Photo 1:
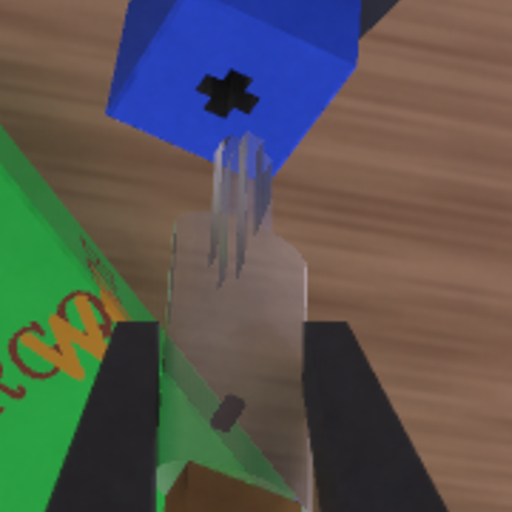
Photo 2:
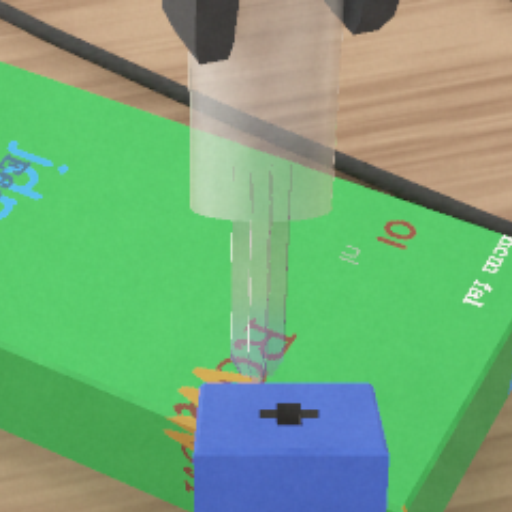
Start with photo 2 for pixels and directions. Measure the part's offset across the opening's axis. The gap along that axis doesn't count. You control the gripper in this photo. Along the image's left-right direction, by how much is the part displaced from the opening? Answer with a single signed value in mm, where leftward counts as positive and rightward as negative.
+2.5 mm
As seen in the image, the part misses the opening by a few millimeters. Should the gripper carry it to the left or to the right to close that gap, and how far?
To the right, 2.5 mm
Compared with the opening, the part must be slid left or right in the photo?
Right
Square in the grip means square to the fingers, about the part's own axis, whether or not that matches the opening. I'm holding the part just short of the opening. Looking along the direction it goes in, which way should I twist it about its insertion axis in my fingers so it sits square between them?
Counterclockwise
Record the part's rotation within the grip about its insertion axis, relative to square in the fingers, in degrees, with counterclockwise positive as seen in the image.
-25.6°
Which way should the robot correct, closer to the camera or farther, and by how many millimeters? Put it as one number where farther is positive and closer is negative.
-1.7 mm
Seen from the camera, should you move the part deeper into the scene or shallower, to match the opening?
Shallower
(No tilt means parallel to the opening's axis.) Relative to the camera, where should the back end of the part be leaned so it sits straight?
Away from the camera
